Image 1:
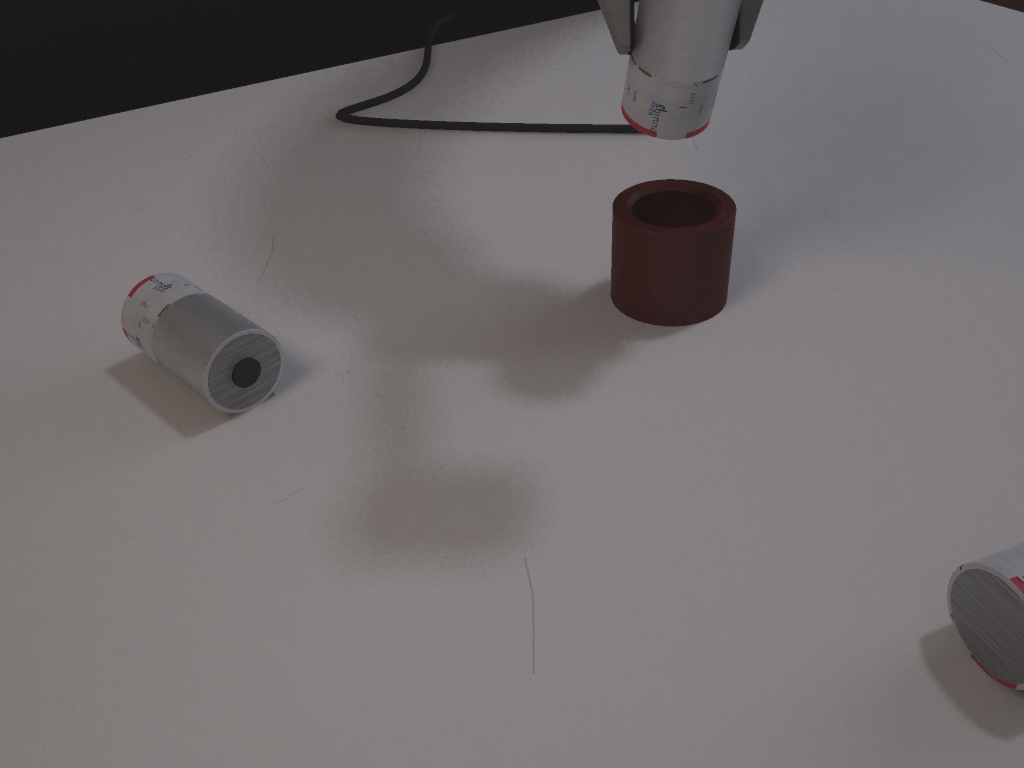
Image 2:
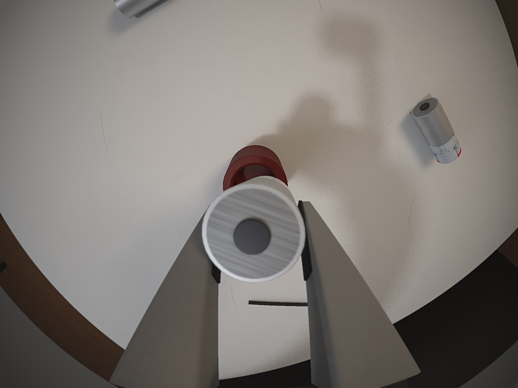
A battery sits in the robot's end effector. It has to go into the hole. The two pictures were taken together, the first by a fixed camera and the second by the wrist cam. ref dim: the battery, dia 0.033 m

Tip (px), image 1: (665, 111)
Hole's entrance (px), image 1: (674, 205)
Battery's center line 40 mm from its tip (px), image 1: (687, 13)
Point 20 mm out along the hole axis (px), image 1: (677, 157)
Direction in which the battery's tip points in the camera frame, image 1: [-0.06, 0.60, 0.79]
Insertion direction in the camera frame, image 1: [0.04, 0.80, 0.60]
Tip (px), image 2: (265, 204)
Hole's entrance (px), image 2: (255, 187)
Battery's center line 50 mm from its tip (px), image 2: (255, 227)
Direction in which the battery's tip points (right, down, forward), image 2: [0.09, -0.12, 0.99]
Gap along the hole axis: 40 mm
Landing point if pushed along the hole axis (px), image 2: (263, 181)
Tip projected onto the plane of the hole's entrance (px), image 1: (660, 211)

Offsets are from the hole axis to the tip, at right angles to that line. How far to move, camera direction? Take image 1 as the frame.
6 mm away from the camera.

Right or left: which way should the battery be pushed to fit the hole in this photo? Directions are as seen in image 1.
It should be pushed to the right.

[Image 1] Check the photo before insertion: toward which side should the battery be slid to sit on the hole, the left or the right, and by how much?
The right, 5 mm

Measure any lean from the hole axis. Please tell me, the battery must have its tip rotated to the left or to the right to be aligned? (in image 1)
To the right.

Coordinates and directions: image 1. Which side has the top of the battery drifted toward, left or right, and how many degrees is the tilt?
Right, 8°

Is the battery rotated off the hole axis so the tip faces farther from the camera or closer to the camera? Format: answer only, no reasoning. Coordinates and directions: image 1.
Farther

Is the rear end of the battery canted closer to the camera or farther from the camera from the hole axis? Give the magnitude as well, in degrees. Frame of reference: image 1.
Closer, 15 degrees
